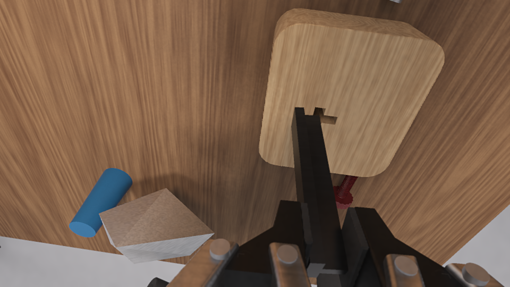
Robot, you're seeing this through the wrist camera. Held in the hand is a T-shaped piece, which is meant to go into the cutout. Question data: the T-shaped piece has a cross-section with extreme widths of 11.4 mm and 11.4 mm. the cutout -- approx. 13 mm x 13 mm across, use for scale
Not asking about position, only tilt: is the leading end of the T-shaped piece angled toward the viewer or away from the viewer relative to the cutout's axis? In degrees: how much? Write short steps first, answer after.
If it were straight, the T-shaped piece would be seen about 32° from end-on
It's seen about 42° from end-on
Its back end leans 42 - 32 = 10° away from the viewer, so its leading end points toward the viewer
=> Toward, 10°
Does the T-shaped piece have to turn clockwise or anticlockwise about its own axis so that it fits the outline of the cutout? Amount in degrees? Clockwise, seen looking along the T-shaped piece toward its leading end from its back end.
Clockwise, 3°
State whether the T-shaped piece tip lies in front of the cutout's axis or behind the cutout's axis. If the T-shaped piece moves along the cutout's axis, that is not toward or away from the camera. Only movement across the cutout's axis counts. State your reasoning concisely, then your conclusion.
Leading end at (305, 117), cutout at (324, 119)
Gap along the axis ≈ 21.5 mm
Pushed straight in, it lands at (303, 95)
Its miss has a component of 27.5 px toward the viewer
Scale that way ≈ 1.66 px/mm
Offset = 27.5 / 1.66 = 16.6 mm
=> In front
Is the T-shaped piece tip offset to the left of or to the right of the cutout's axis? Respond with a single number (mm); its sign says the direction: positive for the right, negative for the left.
-8.5
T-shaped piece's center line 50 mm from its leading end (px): (320, 222)
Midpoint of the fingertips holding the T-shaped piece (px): (321, 229)
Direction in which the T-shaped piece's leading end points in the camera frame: [0.04, -0.73, 0.68]
